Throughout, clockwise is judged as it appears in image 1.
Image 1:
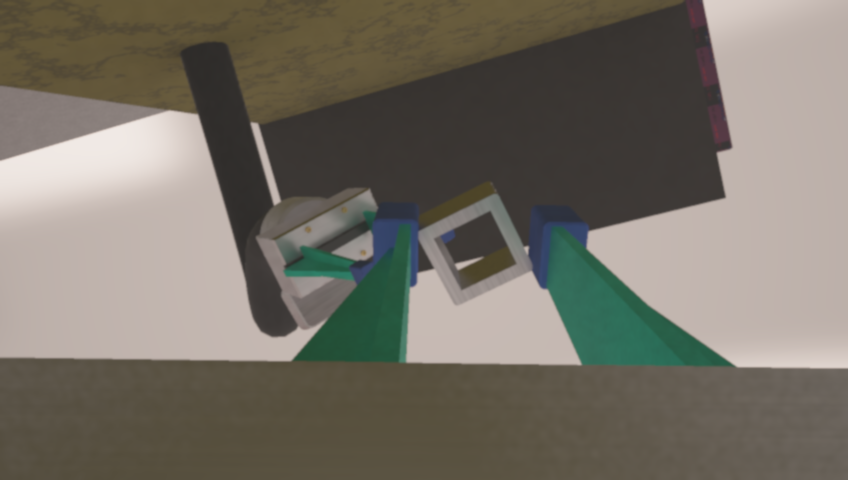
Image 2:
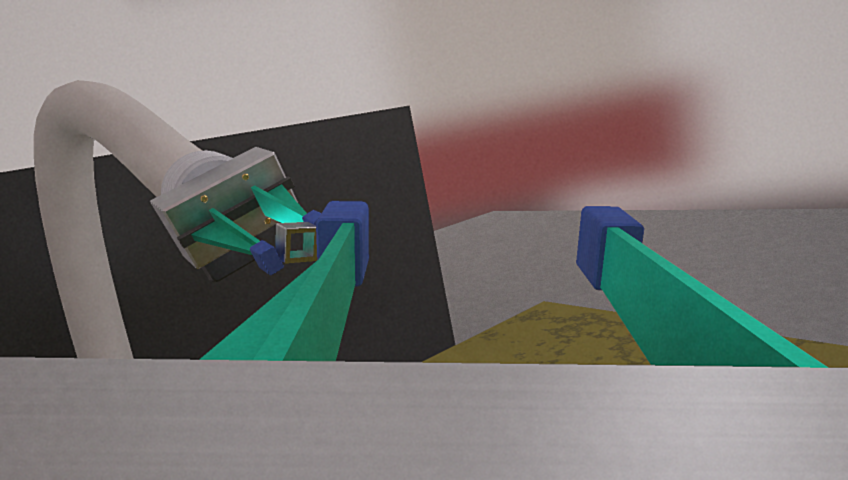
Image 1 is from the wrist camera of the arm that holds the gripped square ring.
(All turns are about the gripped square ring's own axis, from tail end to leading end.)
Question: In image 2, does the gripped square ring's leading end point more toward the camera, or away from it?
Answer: Toward

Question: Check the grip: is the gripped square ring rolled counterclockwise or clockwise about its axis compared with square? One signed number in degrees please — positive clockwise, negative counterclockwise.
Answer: -28.4
